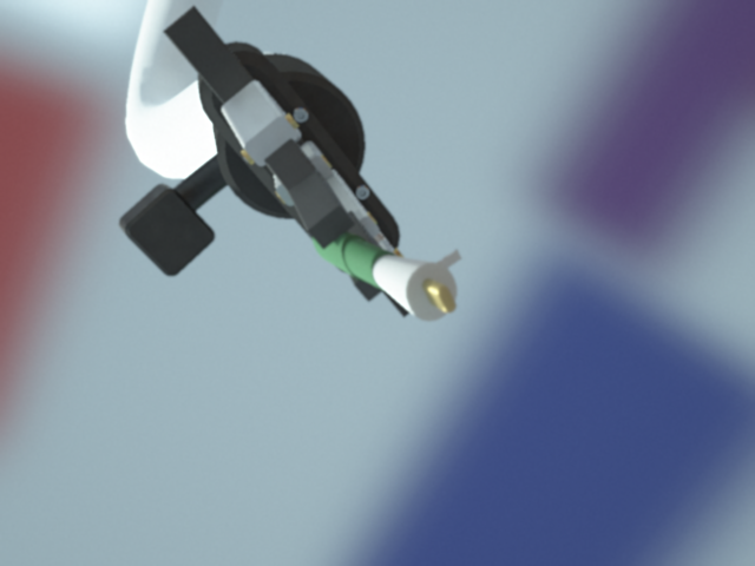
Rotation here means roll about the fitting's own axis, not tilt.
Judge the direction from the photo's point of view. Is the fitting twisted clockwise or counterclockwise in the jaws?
Clockwise
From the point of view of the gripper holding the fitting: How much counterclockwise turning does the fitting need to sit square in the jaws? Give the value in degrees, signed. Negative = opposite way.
-10.7
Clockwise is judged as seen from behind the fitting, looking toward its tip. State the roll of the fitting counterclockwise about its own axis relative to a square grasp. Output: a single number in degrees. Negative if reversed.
10.7
